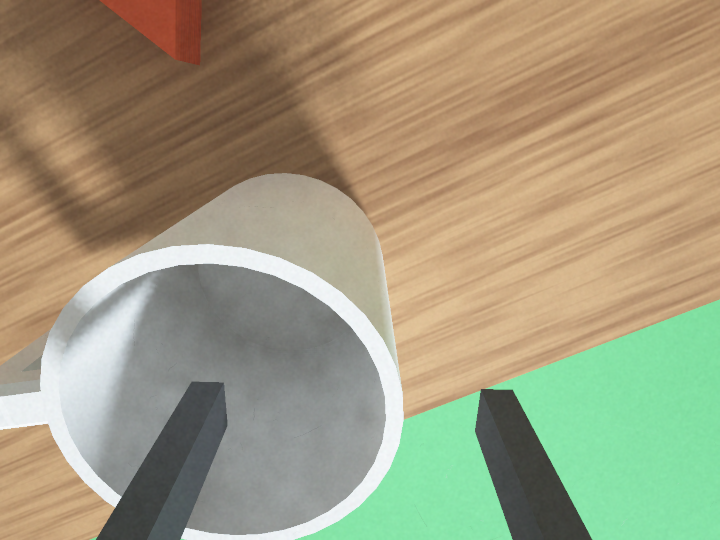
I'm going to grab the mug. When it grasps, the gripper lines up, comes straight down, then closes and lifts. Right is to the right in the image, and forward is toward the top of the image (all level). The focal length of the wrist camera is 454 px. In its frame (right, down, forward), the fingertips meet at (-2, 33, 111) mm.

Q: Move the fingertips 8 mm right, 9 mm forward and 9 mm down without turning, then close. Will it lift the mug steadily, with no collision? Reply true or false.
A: true

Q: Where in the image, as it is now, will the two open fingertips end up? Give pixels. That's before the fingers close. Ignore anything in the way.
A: (266, 350) and (504, 356)

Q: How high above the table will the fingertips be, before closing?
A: 58 mm

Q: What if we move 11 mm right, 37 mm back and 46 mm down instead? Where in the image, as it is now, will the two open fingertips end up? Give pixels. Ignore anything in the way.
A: (300, 408) and (467, 412)

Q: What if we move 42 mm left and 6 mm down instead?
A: (68, 388) and (307, 394)
